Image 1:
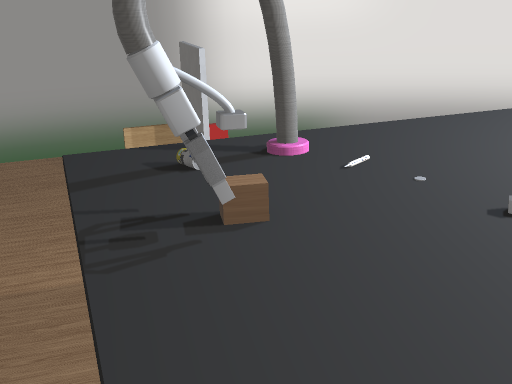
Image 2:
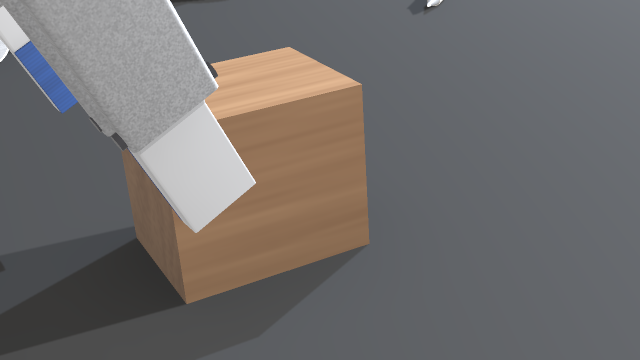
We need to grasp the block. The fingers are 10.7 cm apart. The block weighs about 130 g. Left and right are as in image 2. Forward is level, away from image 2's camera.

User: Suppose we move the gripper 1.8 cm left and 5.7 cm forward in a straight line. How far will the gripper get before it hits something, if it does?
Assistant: About 2.7 cm
